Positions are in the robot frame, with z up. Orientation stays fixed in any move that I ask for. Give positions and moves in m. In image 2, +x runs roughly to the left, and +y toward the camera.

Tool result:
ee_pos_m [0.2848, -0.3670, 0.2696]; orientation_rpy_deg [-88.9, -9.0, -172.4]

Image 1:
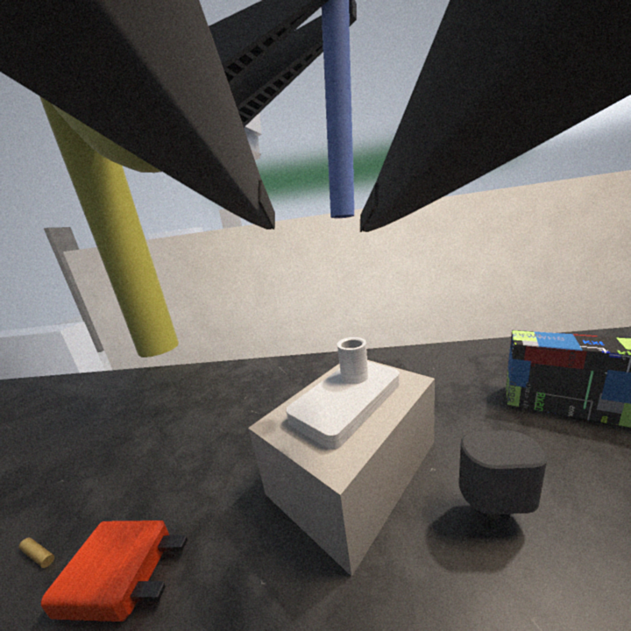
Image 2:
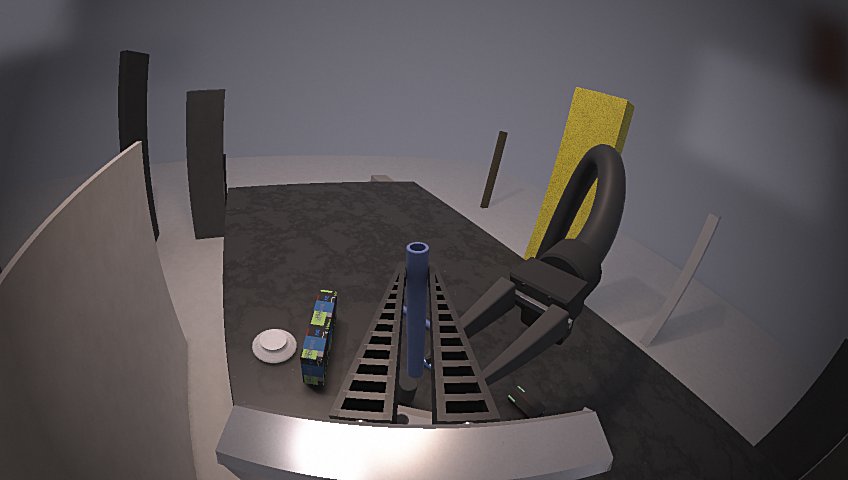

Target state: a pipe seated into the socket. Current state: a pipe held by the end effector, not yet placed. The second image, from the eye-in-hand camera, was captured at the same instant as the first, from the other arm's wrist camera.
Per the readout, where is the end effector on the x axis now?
0.2848
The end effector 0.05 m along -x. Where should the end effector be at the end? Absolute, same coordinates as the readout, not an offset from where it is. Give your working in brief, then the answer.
Now at [0.2848, -0.3670, 0.2696]
Move by [-0.0500, 0.0000, 0.0000]
x: 0.2848 - 0.0500 = 0.2348
y: -0.3670 + 0.0000 = -0.3670
z: 0.2696 + 0.0000 = 0.2696
Final answer: [0.2348, -0.3670, 0.2696]
